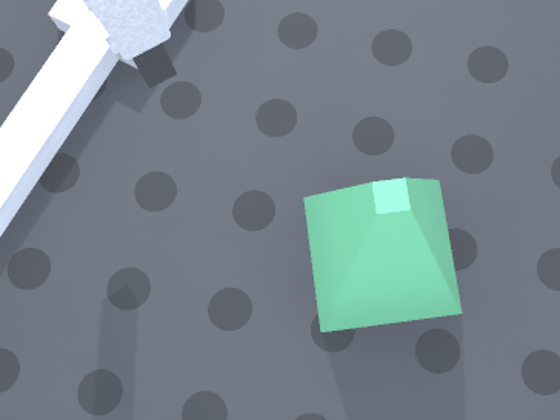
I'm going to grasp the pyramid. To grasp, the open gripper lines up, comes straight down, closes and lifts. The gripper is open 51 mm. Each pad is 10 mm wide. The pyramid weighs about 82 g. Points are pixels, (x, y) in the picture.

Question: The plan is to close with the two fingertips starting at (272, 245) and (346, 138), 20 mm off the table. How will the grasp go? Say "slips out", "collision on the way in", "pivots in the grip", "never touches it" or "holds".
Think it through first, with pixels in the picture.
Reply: Way in: clear.
The fingers overlap it by 2 mm from their tips.
They meet a corner or a slope.
That's too steep for friction to hold.
Answer: slips out
